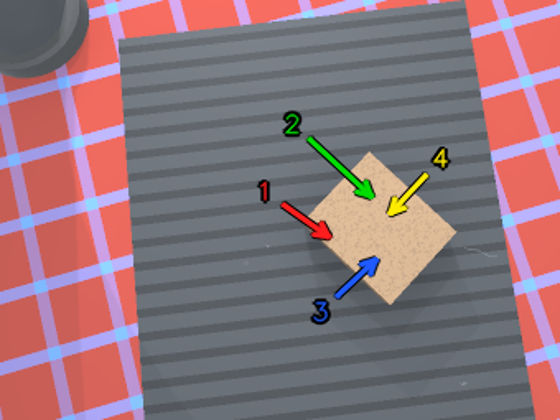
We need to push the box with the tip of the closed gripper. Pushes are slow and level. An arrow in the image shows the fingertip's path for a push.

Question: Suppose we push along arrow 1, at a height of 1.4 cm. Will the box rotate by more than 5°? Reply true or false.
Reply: true
